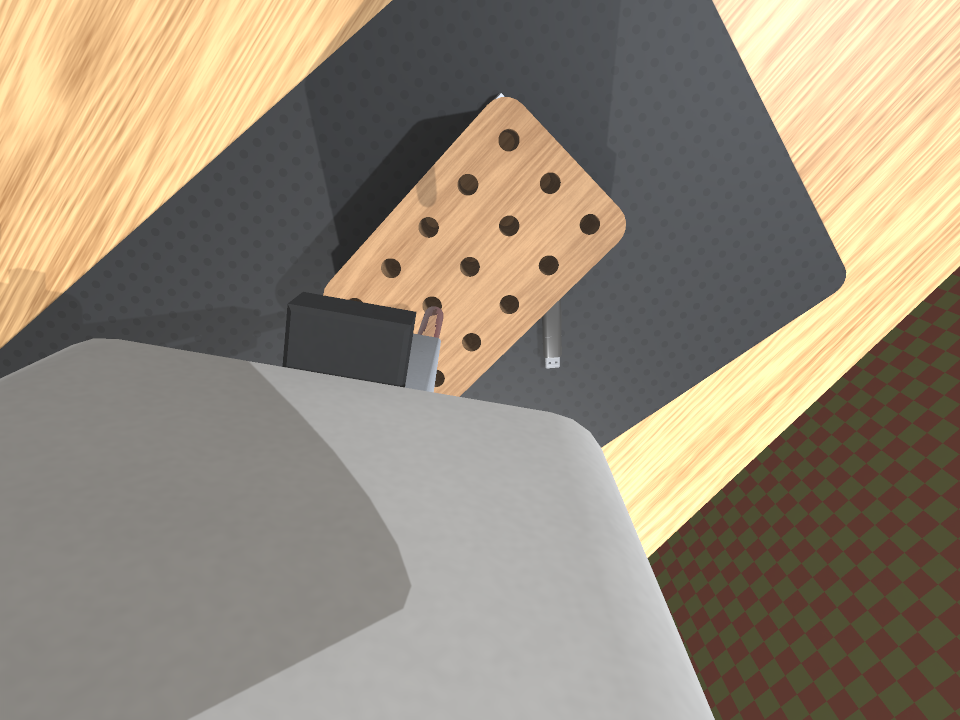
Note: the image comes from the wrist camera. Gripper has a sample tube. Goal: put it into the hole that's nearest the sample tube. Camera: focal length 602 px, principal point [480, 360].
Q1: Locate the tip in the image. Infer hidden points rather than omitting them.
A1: [434, 315]
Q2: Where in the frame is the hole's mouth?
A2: [432, 306]
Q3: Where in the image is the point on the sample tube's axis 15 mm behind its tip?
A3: [431, 324]
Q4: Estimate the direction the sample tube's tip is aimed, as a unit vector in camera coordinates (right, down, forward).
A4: [0.00, -0.32, 0.95]
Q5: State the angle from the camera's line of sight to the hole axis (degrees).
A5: 14
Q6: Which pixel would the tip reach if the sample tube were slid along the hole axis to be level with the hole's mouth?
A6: [437, 303]
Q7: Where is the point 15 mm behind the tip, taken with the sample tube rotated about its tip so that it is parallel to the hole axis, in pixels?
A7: [431, 324]
